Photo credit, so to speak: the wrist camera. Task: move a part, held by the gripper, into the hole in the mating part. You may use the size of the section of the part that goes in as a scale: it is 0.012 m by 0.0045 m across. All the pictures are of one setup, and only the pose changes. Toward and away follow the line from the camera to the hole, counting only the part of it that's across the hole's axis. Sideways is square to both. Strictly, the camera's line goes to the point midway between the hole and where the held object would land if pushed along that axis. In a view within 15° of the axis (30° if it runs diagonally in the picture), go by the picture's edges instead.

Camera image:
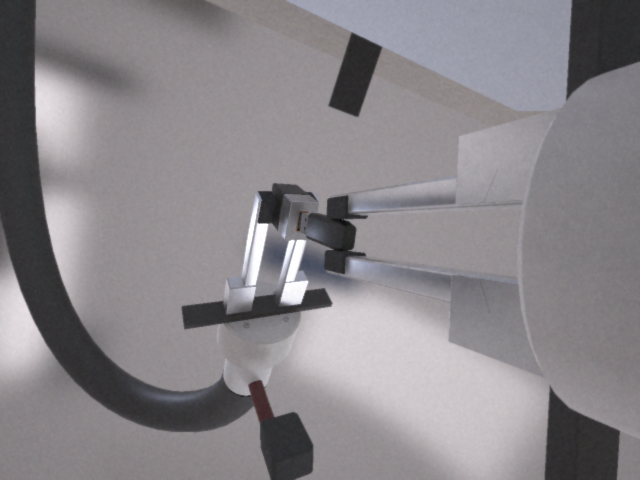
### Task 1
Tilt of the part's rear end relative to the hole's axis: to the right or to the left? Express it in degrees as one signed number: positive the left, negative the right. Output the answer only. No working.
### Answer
-12.7

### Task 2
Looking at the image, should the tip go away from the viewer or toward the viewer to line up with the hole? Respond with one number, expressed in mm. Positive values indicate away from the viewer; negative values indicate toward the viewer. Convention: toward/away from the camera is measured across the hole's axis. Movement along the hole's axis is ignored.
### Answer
+1.5

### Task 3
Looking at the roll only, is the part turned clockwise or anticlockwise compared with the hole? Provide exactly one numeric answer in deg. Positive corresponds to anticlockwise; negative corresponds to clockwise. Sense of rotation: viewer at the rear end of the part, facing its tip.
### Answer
-2.2

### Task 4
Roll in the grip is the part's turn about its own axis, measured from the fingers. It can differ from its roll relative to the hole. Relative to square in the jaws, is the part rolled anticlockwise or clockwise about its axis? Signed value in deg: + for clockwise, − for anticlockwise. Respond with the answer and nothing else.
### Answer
-0.8

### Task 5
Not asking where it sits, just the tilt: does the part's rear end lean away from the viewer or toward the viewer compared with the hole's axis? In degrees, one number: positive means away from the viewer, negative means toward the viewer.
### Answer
-7.8
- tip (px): (304, 222)
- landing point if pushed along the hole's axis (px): (301, 219)
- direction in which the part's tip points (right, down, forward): [-0.50, -0.20, 0.84]

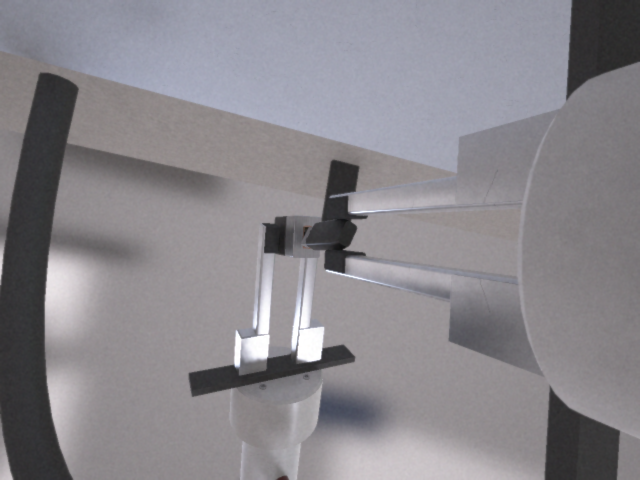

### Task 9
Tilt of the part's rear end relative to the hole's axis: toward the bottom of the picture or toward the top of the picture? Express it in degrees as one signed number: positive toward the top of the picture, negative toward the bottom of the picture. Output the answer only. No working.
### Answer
+3.6

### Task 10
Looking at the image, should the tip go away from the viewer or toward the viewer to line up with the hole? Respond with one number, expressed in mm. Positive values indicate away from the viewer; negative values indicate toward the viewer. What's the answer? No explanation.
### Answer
+2.1

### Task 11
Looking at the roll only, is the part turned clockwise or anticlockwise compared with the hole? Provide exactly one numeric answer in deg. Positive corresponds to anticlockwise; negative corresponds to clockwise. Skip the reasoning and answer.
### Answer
-27.2

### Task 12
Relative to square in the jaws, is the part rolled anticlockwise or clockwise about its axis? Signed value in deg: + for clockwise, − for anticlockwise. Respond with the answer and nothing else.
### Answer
+27.1

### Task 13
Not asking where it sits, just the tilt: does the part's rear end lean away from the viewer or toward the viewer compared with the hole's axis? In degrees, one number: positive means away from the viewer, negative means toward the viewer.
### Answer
-1.9
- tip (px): (307, 237)
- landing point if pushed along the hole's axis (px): (304, 237)
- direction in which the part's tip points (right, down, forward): [-0.44, 0.03, 0.90]

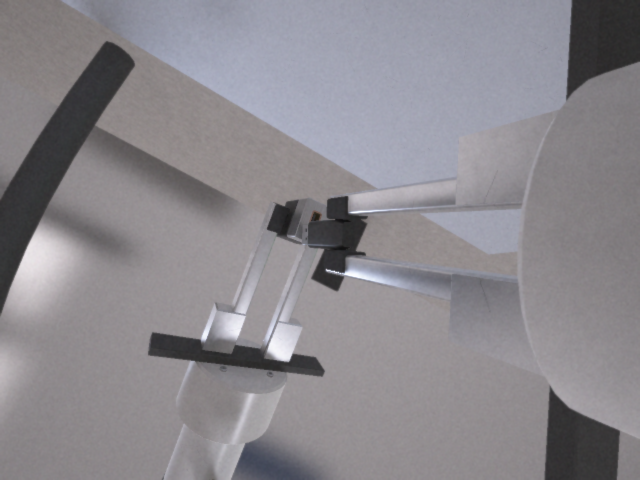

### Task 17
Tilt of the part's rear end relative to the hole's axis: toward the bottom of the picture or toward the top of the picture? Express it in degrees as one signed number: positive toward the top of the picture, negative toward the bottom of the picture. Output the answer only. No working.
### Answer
+1.5

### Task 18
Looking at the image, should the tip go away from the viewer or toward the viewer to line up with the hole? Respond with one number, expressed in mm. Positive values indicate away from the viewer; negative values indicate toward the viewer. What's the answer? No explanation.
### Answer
+7.0

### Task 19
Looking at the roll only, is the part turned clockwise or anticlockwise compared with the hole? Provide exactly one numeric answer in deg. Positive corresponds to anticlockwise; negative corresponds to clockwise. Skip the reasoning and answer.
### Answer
+17.5

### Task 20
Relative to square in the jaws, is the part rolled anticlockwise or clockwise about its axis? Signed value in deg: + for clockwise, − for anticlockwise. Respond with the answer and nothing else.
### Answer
0.0

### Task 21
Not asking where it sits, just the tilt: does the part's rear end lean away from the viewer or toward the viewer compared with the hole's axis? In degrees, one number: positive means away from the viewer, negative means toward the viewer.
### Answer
+0.7
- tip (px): (305, 234)
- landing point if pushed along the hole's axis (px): (303, 234)
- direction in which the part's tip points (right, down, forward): [-0.48, -0.01, 0.88]

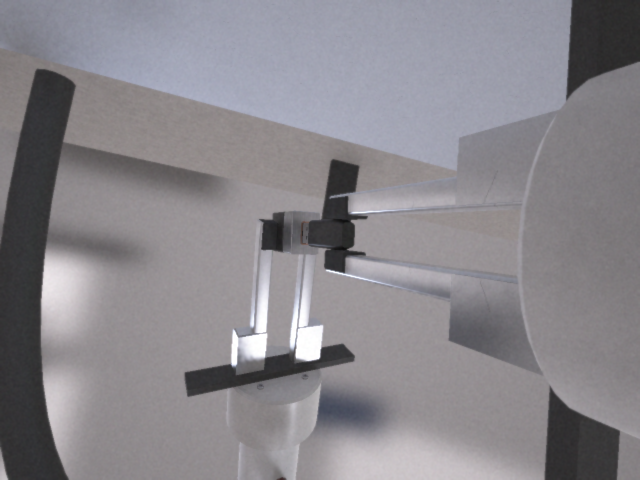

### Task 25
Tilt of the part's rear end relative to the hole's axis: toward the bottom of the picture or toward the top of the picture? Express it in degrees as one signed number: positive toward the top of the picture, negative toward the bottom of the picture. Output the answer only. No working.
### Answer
0.0

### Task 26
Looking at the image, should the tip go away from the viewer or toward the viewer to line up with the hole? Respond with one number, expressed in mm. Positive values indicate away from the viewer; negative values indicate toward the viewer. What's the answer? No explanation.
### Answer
0.0

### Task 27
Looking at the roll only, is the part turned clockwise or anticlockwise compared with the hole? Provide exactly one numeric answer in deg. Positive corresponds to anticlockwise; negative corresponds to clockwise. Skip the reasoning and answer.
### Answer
0.0

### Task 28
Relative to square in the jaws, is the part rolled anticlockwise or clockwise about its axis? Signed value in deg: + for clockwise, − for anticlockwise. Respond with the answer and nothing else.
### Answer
0.0

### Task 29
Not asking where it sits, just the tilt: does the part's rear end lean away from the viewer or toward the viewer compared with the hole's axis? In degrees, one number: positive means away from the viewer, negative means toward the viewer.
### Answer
0.0
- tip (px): (306, 233)
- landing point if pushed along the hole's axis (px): (305, 233)
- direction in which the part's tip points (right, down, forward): [-0.47, -0.04, 0.88]

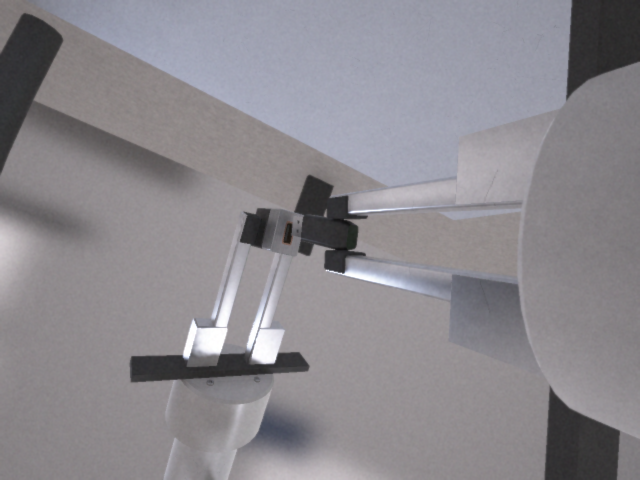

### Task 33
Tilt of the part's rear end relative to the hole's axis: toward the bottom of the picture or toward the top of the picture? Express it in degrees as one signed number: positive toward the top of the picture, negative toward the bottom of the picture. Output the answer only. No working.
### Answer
-2.9

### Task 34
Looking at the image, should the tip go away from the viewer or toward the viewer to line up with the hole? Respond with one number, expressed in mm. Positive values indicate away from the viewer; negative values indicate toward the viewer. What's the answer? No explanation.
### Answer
-0.4

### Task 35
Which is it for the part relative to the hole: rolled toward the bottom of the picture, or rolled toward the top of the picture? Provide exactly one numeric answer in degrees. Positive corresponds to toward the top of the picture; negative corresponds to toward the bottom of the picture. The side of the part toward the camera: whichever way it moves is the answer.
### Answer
-10.6

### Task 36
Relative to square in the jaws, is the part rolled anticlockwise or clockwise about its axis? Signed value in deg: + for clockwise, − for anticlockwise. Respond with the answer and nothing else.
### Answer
-0.7

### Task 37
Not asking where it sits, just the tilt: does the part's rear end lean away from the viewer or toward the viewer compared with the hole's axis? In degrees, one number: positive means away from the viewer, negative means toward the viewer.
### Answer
+7.1
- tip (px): (295, 225)
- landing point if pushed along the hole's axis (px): (290, 224)
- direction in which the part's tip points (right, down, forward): [-0.64, -0.15, 0.75]

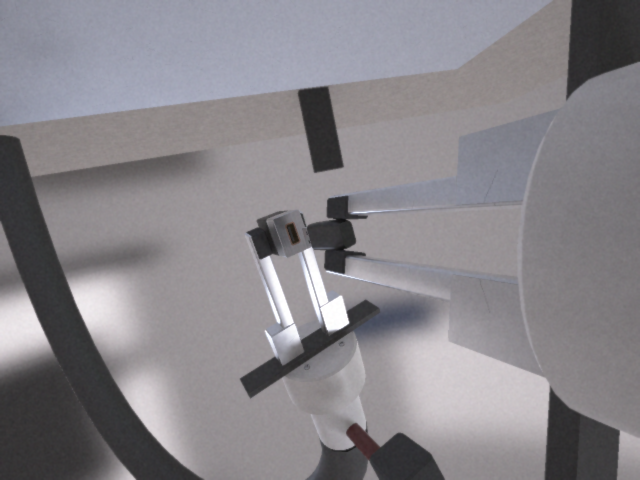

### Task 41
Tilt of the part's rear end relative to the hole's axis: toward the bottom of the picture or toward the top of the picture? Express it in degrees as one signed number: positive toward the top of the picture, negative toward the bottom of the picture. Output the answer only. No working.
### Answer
+3.4

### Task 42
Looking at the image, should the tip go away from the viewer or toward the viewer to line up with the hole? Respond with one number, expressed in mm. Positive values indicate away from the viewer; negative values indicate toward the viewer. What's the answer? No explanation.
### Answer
-5.5

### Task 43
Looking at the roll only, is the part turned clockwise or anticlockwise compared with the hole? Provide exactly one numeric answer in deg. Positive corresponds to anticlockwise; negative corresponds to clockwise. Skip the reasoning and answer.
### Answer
-5.3

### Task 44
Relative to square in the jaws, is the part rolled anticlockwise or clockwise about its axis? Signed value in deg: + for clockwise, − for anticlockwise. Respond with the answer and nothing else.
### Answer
-18.5

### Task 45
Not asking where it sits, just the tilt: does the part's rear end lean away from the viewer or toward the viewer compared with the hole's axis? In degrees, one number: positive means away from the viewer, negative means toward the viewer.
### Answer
-1.1
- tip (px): (307, 236)
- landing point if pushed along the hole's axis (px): (300, 236)
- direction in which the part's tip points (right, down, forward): [-0.44, 0.02, 0.90]

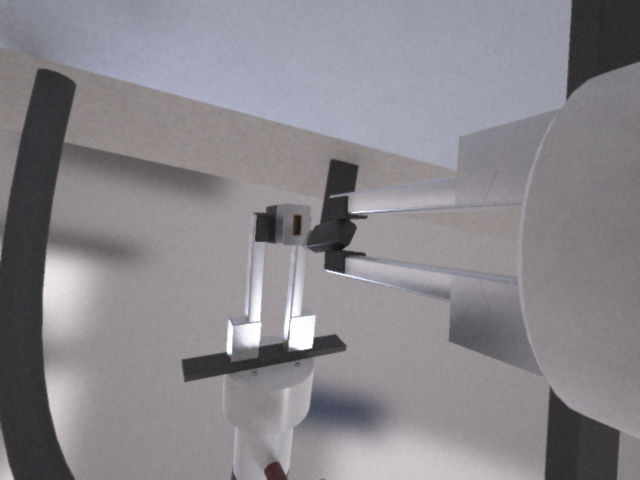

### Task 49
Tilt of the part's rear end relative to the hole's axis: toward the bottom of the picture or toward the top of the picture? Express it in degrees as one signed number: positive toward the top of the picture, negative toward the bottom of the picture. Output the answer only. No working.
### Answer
+6.6

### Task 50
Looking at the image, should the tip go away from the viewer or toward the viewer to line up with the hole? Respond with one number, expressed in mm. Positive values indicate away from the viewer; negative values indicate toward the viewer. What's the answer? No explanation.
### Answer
-2.5

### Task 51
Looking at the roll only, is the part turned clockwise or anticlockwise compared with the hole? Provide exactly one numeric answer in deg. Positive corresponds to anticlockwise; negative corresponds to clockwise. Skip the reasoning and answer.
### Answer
-27.5

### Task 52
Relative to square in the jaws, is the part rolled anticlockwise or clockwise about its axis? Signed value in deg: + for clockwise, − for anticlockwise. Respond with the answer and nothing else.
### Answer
+27.3

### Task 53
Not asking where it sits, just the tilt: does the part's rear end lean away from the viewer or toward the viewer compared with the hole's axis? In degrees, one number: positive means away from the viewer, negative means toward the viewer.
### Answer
-2.8
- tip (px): (308, 240)
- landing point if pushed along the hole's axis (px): (300, 239)
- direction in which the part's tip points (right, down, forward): [-0.43, 0.08, 0.90]

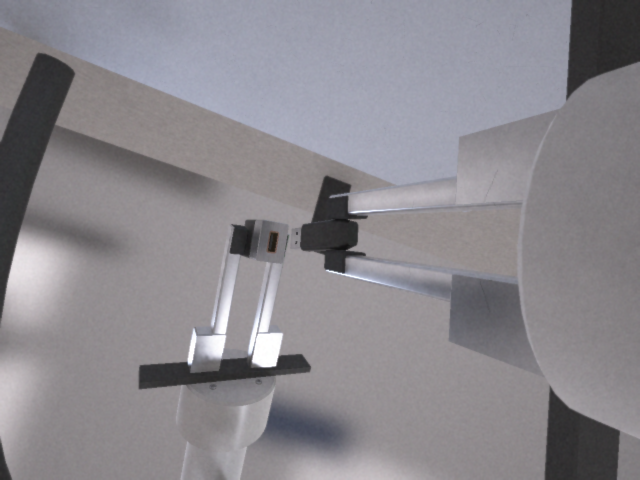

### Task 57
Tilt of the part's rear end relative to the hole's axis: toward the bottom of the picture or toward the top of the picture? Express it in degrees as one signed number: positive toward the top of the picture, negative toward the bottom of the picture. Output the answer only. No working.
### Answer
+7.9

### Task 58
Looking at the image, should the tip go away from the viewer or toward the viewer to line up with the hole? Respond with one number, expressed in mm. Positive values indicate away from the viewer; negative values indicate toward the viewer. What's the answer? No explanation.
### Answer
-4.2

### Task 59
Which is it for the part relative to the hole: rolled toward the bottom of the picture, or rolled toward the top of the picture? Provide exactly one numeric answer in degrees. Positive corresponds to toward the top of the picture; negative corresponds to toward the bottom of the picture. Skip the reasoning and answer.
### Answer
-0.8

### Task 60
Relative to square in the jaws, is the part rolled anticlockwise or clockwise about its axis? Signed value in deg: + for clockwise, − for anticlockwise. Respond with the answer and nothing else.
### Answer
+6.7

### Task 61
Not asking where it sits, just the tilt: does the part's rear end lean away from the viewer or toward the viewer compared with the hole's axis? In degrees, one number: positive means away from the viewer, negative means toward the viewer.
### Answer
+11.3
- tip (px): (293, 239)
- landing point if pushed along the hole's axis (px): (279, 237)
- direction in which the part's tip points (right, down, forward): [-0.67, 0.06, 0.74]
